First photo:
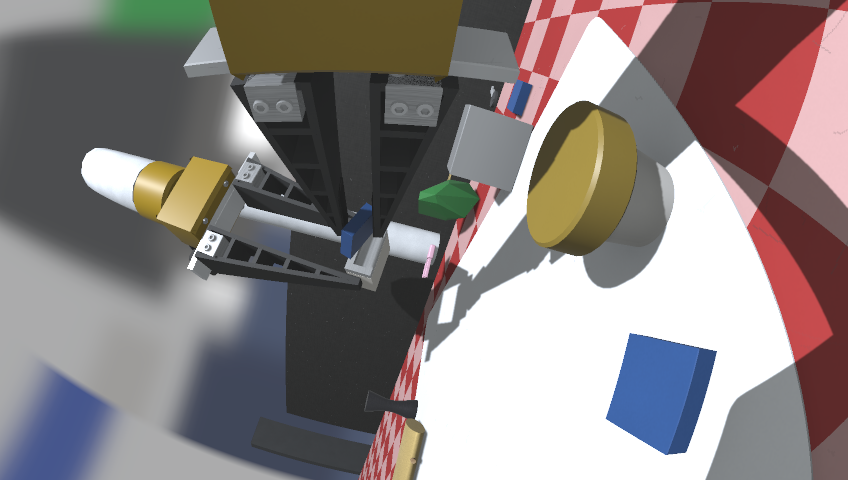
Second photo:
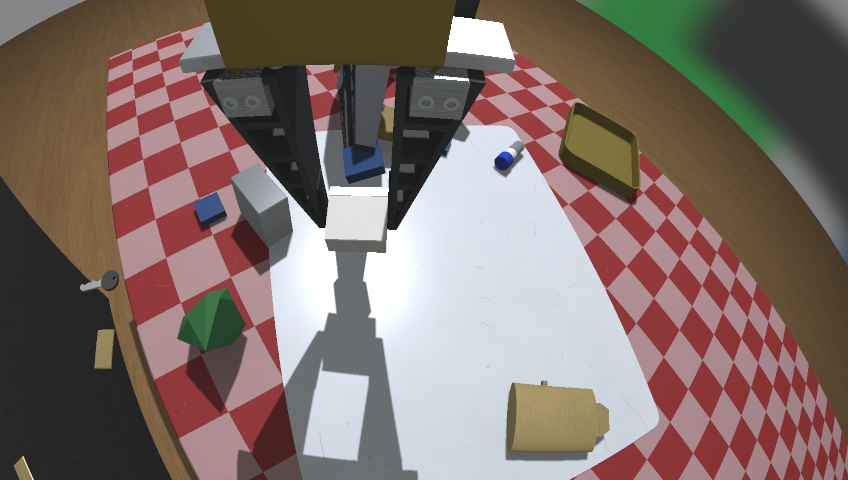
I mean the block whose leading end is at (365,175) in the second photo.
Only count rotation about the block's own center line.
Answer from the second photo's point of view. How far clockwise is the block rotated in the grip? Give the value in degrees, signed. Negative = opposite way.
-30
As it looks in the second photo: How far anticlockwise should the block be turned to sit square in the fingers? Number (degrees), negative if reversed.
-30
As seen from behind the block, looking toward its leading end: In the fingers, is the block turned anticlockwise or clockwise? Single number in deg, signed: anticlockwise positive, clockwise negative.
-30
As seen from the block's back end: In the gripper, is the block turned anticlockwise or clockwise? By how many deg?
Clockwise, 30°
